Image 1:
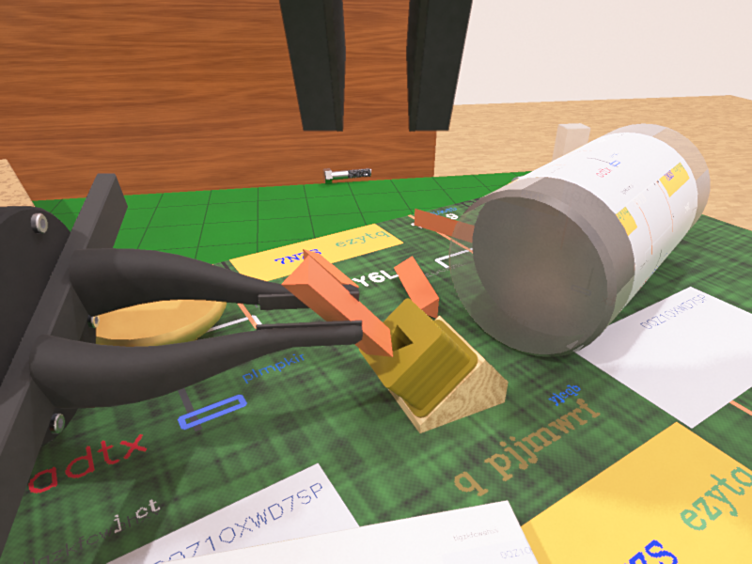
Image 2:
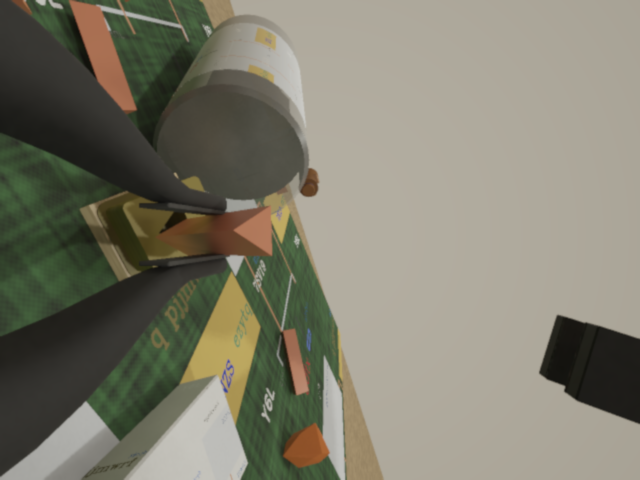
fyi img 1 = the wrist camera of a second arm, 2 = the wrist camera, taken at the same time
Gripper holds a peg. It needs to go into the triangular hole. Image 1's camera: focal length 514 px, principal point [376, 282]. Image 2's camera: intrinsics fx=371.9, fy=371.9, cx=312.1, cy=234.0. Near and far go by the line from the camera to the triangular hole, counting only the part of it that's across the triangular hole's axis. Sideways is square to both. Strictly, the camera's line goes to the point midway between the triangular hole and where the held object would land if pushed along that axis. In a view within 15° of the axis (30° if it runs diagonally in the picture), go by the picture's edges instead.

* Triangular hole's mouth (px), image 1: [398, 340]
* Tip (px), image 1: [382, 346]
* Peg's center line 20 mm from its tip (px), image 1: [341, 311]
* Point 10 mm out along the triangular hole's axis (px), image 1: [378, 325]
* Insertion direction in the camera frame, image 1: [0.58, 0.52, 0.62]
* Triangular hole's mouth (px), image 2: [178, 224]
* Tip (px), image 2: [177, 237]
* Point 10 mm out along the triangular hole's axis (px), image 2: [193, 222]
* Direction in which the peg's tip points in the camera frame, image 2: [-0.69, 0.04, 0.72]
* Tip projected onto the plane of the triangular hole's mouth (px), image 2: [169, 237]
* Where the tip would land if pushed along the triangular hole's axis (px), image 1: [392, 354]
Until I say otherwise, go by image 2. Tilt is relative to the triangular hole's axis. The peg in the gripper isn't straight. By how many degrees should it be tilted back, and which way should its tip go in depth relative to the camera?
2°, tip away from the camera
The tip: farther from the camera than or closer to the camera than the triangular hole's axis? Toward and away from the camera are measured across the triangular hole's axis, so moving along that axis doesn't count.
Closer
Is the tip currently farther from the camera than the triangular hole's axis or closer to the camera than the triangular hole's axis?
Closer
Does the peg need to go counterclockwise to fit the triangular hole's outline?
Yes
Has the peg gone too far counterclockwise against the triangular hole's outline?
No
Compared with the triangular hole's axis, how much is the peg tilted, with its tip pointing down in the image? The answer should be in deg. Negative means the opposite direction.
1
